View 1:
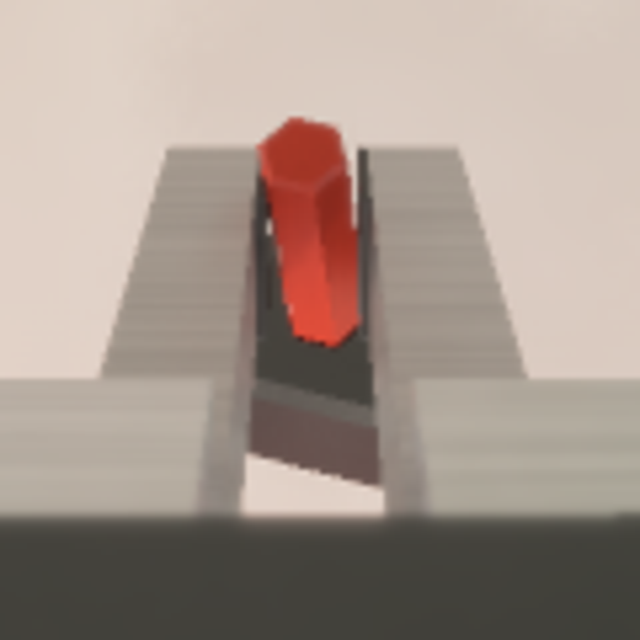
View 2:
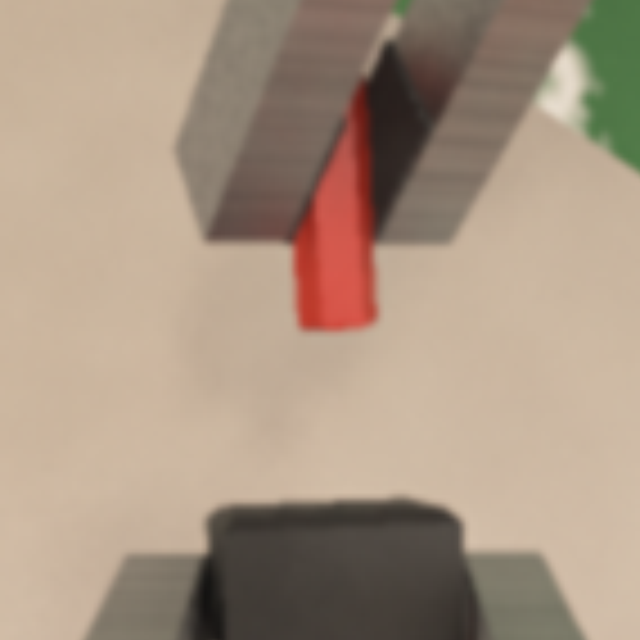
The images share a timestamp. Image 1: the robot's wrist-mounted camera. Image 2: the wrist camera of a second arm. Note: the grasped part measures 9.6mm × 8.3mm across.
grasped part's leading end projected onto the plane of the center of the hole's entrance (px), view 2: (343, 511)
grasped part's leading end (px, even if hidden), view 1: (325, 311)
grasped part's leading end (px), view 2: (338, 328)
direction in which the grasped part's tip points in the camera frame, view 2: [0.06, 0.95, 0.30]
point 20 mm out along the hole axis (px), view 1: (329, 222)
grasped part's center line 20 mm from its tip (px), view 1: (312, 224)
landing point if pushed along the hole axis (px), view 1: (322, 406)

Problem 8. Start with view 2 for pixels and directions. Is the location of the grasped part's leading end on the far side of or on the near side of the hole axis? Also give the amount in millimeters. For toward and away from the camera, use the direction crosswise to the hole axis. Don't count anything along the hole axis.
near side, 12.7 mm
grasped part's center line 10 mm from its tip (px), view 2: (333, 242)

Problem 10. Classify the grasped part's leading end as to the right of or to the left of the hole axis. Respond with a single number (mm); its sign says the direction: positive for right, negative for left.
5.3
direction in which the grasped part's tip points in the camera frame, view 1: [0.04, 0.45, 0.89]
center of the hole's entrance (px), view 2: (299, 506)
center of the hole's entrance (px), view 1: (326, 314)

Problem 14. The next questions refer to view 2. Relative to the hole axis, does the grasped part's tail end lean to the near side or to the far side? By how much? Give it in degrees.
near side, 7.8°

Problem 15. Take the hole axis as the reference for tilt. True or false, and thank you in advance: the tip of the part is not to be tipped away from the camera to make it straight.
True
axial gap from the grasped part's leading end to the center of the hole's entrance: 21.4 mm
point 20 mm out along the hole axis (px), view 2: (294, 346)

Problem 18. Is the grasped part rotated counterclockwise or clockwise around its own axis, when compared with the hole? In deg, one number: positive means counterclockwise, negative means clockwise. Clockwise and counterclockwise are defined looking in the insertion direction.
-0.2

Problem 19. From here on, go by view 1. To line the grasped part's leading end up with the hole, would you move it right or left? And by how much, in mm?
right, 0.1 mm
